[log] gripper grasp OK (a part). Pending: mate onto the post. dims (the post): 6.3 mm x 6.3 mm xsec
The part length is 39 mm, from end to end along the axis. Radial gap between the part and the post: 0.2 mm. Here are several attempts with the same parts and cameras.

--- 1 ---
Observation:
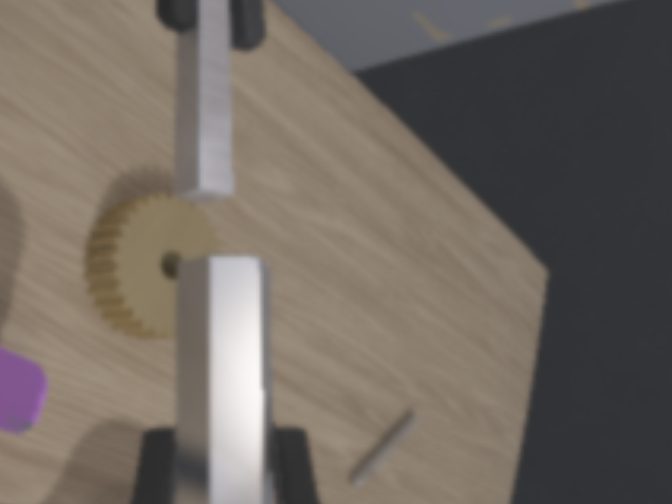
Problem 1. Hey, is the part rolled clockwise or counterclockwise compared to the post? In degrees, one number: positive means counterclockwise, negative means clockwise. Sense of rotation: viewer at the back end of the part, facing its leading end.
28.5
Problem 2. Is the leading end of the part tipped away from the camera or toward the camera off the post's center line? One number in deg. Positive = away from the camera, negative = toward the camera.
0.1
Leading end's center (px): [224, 262]
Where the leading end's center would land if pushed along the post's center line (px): [223, 189]

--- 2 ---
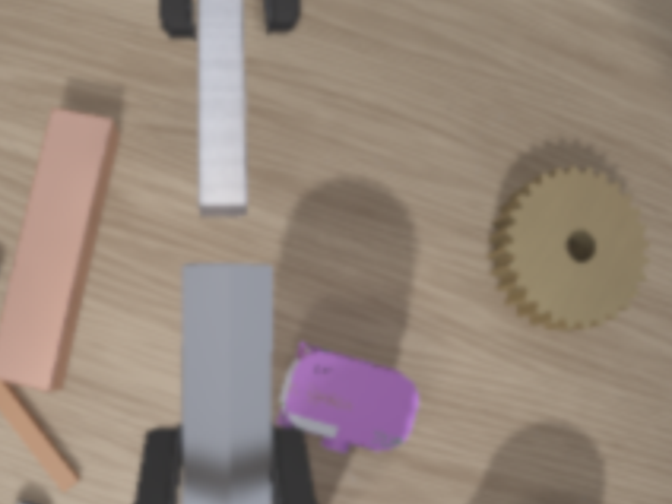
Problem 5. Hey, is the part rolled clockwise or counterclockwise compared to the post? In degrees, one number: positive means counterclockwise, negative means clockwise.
25.1
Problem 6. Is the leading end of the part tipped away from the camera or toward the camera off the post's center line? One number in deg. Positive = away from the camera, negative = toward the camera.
-9.1
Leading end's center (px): [225, 264]
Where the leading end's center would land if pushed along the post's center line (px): [225, 218]

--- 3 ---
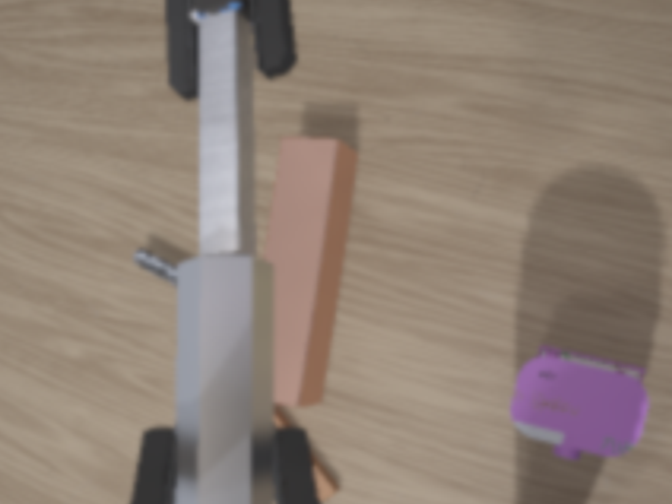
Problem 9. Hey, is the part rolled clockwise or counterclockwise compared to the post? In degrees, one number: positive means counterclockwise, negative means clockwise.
-27.5
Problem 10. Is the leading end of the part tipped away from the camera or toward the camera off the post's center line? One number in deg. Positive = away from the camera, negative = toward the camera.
0.3
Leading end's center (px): [226, 262]
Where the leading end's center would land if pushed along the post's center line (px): [226, 254]

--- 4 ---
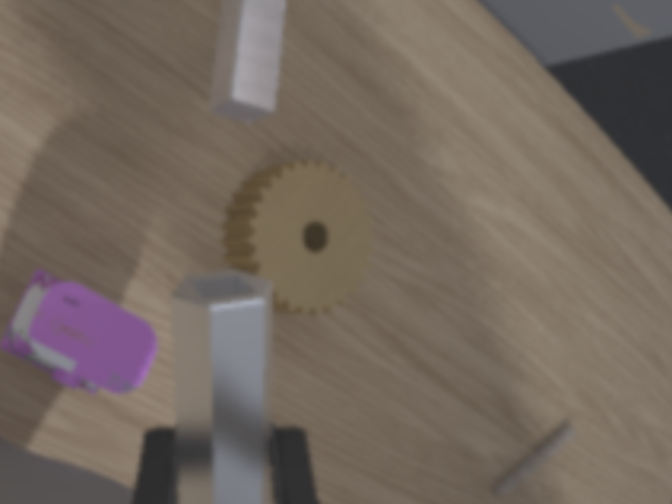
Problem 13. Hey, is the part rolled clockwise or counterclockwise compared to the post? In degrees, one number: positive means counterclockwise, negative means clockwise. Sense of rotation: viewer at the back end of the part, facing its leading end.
10.0
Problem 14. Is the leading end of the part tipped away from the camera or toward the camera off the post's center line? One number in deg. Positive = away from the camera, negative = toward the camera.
-29.0
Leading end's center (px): [222, 286]
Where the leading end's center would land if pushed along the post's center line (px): [241, 123]

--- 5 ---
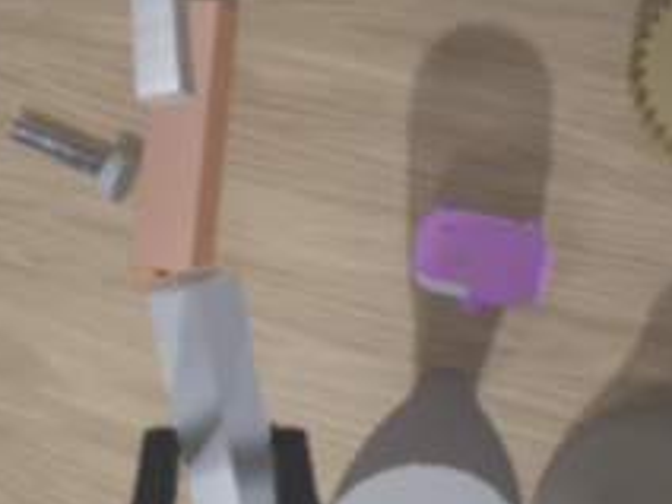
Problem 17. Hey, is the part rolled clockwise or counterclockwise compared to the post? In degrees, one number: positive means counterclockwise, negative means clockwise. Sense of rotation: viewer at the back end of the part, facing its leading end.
5.8
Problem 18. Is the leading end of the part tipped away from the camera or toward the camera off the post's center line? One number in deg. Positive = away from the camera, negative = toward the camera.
-13.1
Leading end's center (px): [190, 277]
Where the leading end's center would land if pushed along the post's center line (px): [176, 97]

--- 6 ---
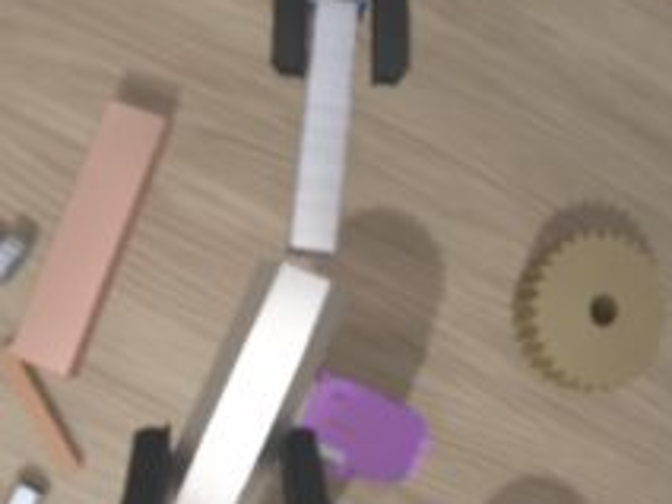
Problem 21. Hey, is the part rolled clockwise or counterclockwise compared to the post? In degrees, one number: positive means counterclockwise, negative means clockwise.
1.4
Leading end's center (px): [303, 276]
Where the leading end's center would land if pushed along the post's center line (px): [306, 259]

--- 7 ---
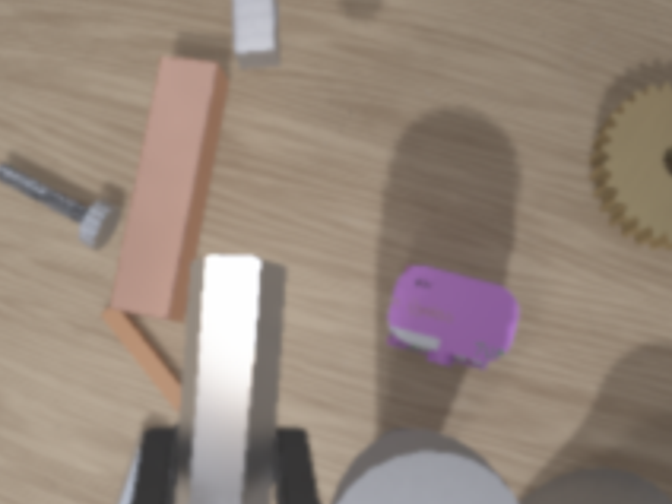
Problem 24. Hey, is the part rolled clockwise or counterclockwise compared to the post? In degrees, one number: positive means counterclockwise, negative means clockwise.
-2.7
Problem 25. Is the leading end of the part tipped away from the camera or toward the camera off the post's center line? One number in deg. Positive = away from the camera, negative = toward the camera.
-1.5
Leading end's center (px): [238, 262]
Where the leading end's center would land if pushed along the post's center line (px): [235, 57]

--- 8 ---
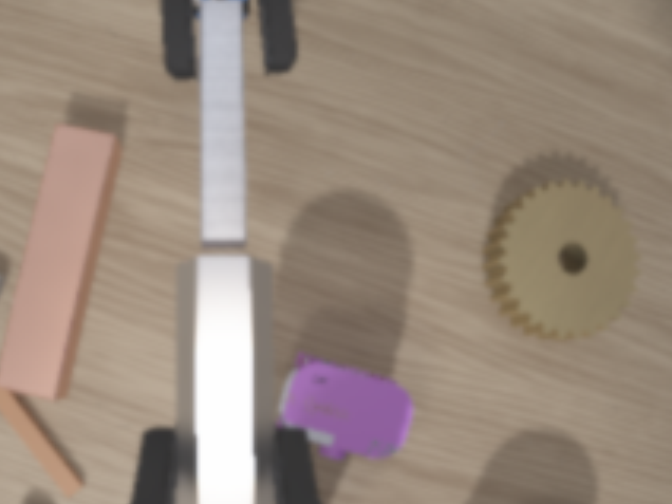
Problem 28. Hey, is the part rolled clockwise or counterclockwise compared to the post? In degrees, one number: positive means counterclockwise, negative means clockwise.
0.0
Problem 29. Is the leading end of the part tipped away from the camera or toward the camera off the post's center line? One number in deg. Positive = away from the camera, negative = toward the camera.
0.0
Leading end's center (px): [223, 262]
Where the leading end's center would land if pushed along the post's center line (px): [223, 244]
